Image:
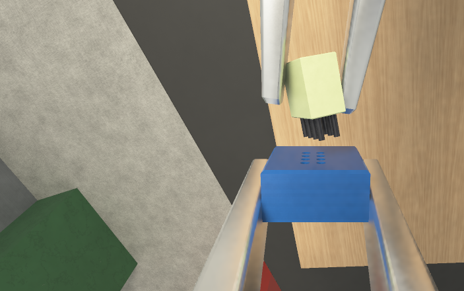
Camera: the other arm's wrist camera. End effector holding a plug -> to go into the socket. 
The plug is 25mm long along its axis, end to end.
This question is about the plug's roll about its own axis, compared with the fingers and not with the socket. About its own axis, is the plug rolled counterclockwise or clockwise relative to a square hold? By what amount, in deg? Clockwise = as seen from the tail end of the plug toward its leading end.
Counterclockwise, 20 deg
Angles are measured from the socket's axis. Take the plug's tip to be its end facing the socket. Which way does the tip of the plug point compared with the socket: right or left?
Right
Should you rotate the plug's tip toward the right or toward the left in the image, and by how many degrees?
Toward the left, 11°
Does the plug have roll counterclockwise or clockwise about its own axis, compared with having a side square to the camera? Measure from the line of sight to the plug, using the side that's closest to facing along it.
Counterclockwise
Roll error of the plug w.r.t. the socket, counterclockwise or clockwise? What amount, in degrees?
Counterclockwise, 20 deg
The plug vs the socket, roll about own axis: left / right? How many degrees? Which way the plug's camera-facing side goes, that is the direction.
Right, 20 deg
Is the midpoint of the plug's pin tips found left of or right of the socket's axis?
Right
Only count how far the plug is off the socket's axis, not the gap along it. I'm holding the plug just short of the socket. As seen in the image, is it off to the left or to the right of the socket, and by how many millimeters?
To the right, 2.5 mm
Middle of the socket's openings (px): (313, 157)
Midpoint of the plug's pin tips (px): (320, 136)
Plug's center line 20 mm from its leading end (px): (309, 74)
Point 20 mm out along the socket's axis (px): (313, 96)
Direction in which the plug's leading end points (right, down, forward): [0.19, 0.95, 0.24]
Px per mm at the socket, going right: 3.0
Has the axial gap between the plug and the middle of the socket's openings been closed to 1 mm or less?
No
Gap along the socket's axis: 7.3 mm
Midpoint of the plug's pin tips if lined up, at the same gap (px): (313, 136)
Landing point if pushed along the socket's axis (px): (320, 158)
